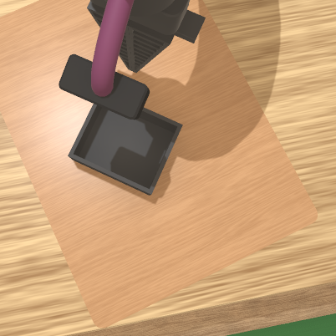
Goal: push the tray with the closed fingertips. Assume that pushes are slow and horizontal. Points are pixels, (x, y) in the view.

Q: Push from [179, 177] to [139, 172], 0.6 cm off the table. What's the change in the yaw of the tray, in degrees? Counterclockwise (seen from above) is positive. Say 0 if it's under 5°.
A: -13
